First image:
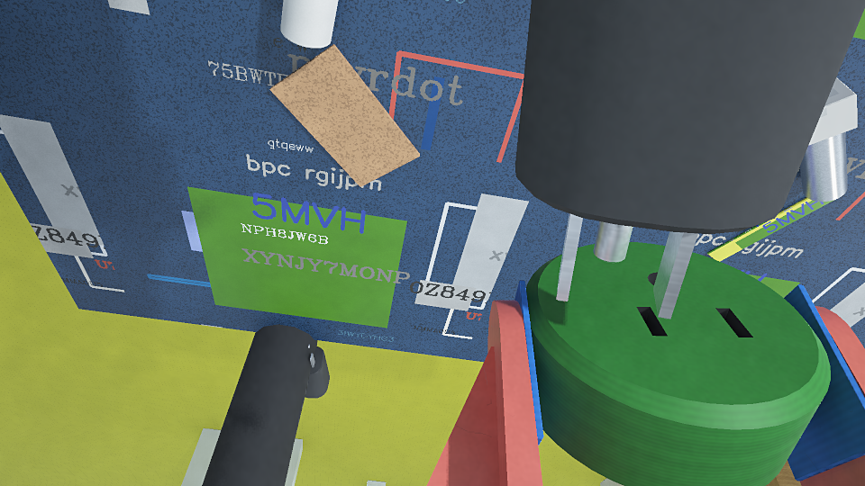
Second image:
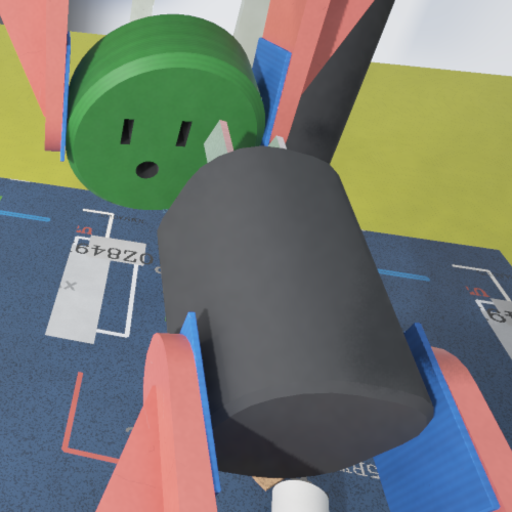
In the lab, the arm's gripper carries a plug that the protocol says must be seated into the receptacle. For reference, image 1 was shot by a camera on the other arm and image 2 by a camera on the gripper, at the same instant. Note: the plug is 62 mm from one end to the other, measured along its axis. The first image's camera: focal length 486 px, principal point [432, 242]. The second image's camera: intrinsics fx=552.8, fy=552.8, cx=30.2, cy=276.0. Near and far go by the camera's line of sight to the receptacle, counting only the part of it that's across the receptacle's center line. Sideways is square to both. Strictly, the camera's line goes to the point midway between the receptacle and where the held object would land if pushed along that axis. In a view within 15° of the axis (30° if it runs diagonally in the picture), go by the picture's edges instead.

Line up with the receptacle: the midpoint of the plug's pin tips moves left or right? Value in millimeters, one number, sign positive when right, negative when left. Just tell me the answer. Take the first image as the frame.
+10.2
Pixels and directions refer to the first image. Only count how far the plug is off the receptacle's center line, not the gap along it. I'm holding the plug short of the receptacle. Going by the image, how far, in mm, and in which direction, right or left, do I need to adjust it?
10.2 mm, right
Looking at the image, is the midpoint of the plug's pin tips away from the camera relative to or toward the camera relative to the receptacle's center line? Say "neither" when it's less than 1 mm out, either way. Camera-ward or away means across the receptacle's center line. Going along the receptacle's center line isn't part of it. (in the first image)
Toward
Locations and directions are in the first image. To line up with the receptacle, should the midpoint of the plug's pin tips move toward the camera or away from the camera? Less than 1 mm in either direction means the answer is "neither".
Away
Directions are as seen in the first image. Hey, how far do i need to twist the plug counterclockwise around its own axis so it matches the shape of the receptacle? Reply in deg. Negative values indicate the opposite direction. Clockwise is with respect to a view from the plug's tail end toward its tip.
+15
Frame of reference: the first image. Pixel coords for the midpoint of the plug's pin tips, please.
[609, 277]
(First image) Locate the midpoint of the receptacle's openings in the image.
[678, 301]
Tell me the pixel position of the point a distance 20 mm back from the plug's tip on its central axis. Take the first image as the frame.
[640, 143]
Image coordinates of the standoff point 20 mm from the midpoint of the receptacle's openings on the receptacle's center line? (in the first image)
[715, 189]
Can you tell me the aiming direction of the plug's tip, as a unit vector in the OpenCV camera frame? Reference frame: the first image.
[-0.01, 0.86, 0.50]
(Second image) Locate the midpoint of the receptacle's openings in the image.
[151, 150]
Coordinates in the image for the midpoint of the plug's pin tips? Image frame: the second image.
[229, 157]
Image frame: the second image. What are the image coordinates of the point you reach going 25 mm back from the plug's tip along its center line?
[250, 247]
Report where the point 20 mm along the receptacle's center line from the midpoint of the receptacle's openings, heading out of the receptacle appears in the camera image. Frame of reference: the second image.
[158, 213]
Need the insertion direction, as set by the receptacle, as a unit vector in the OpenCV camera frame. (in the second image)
[0.06, -0.80, 0.60]
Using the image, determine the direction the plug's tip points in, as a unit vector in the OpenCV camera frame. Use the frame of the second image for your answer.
[0.06, -0.80, 0.60]
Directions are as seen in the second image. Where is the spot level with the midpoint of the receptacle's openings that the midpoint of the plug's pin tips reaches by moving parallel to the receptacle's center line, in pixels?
[222, 131]
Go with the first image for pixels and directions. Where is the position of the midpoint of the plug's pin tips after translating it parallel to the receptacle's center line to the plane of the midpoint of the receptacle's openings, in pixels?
[598, 324]
